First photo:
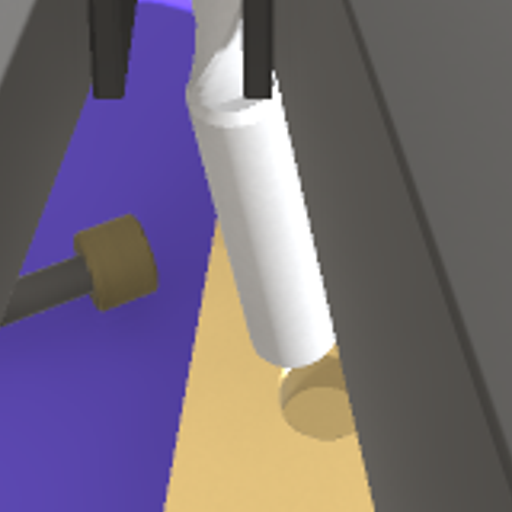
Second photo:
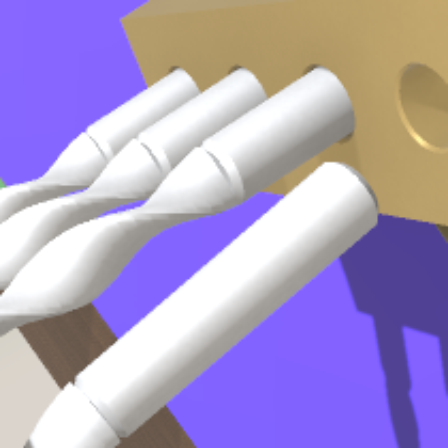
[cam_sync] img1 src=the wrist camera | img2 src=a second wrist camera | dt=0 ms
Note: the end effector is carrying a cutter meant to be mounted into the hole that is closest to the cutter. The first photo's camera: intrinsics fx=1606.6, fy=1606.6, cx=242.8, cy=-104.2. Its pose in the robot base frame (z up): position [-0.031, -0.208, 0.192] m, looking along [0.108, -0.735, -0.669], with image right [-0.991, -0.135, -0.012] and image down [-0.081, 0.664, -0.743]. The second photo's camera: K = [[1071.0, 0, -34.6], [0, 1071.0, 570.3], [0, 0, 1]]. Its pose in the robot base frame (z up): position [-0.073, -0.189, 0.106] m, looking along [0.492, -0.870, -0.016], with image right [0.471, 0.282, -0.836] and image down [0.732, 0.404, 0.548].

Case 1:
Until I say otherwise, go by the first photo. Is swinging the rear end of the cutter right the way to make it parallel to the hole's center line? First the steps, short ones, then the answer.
Leading end at [295, 334]
30 mm back along its center line: [251, 152]
If it were straight, that would be at [298, 157]
The difference has a component of 46.7 px left
At about 10.46 px/mm, that's 46.7 / 10.46 = 4.5 mm
Its rear end leans asin(4.5 / 30) = 9° that way, so its leading end points right
=> Yes

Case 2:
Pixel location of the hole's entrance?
[325, 394]

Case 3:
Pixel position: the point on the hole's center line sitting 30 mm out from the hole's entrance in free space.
[332, 233]

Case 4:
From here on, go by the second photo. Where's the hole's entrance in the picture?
[426, 109]

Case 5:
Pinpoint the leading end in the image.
[354, 189]

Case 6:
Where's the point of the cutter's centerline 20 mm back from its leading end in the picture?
[223, 302]

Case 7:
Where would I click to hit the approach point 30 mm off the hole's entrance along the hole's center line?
[213, 248]

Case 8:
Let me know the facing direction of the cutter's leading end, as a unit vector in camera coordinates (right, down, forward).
[0.76, -0.65, -0.07]

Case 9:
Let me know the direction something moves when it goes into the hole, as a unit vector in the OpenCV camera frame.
[0.84, -0.55, 0.02]

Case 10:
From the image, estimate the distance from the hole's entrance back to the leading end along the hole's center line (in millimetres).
11.5

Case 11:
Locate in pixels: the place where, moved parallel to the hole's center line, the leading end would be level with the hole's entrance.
[435, 137]

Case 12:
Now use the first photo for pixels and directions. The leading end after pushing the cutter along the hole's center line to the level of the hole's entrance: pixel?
[294, 391]

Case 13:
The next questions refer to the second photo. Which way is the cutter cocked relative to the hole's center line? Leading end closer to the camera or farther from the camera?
Closer

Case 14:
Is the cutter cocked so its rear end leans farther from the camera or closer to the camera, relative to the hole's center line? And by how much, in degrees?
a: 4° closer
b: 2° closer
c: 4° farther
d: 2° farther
c

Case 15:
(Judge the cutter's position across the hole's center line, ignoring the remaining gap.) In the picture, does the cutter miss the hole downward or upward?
It misses downward in the picture.

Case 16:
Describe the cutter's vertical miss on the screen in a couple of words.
Too far down
